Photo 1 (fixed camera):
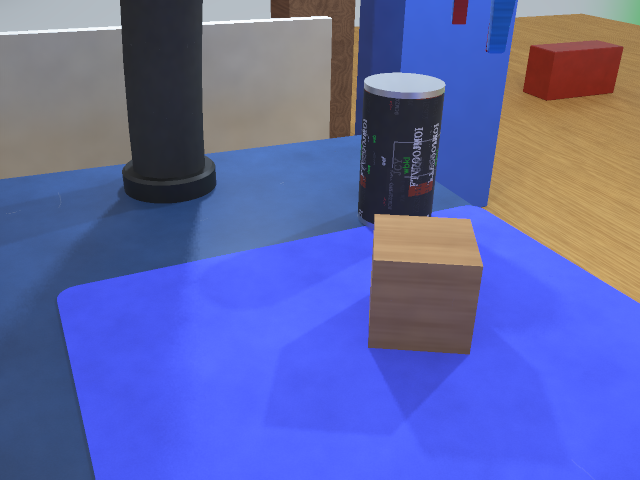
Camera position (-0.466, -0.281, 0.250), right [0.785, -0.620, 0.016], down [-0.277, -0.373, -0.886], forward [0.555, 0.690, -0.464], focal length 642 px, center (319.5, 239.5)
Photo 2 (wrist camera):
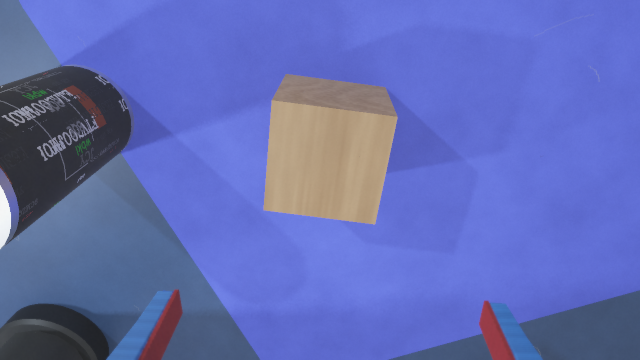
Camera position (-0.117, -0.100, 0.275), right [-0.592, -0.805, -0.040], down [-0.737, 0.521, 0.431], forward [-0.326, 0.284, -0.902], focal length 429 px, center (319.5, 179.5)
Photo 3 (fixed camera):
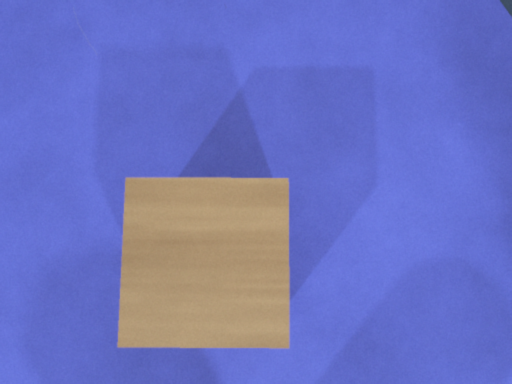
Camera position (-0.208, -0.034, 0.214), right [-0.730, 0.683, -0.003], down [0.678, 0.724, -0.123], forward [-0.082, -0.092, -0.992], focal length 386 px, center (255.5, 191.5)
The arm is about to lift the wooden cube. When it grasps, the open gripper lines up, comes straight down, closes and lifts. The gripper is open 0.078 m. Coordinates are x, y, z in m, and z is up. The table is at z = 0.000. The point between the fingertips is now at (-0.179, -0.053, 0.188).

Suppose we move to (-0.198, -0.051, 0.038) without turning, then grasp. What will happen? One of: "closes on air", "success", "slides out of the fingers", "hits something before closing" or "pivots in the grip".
hits something before closing

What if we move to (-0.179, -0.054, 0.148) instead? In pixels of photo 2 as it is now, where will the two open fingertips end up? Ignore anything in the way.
(221, 221) and (448, 228)

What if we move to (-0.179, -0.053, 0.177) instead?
(194, 274) and (469, 283)

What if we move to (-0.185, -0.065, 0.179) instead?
(236, 273) and (520, 283)

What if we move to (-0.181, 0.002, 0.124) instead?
(141, 258) and (320, 265)

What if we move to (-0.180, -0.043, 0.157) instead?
(193, 252) and (426, 260)

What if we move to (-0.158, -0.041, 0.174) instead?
(116, 239) and (391, 248)

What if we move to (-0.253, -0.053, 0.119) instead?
(342, 301) and (511, 307)
